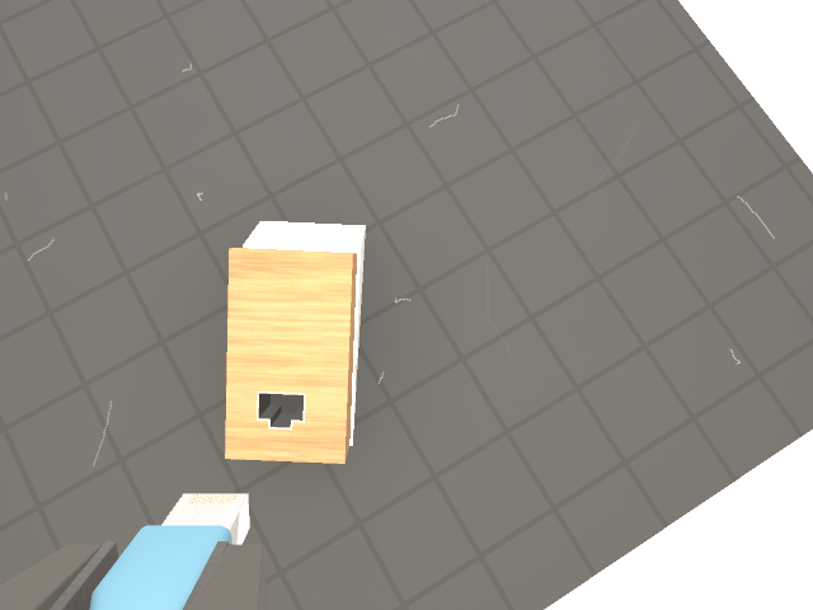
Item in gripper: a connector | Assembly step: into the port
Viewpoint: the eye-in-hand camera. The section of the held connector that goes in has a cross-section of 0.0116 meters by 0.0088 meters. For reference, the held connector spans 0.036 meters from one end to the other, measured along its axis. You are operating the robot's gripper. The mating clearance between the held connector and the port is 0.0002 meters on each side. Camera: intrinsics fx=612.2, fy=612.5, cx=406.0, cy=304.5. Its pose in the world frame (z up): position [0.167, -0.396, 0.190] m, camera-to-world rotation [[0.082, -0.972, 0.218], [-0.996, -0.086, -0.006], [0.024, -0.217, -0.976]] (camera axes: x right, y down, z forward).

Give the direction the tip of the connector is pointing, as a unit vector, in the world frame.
[0.41, 0.01, -0.91]
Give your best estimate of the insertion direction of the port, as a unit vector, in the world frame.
[0.31, 0.01, -0.95]
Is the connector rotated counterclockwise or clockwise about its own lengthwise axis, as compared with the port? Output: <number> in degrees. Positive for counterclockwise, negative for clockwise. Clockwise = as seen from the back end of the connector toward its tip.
+3
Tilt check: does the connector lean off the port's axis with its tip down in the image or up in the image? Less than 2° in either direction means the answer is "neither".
Up
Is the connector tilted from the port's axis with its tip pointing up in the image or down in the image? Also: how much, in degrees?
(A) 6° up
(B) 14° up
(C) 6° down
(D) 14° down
A
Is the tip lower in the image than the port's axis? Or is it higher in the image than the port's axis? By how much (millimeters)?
4.5 mm lower
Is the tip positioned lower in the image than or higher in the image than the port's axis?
Lower
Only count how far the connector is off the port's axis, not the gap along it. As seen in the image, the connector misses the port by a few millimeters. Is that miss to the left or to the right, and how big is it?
To the left, 1.1 mm
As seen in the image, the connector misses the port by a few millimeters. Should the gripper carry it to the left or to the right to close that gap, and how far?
To the right, 1.1 mm
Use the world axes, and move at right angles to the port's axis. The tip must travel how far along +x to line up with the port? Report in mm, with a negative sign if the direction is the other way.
+4.3
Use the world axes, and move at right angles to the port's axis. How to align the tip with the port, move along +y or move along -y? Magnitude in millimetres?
0.7 mm -y
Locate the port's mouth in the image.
(281, 406)
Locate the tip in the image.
(217, 509)
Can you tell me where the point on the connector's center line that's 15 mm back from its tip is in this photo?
(188, 560)
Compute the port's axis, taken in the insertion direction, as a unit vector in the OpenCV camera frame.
[-0.01, -0.10, 1.00]
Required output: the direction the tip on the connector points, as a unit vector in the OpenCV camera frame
[0.00, -0.20, 0.98]
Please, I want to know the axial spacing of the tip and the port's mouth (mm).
54.7
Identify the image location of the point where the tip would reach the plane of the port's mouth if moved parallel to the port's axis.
(277, 423)
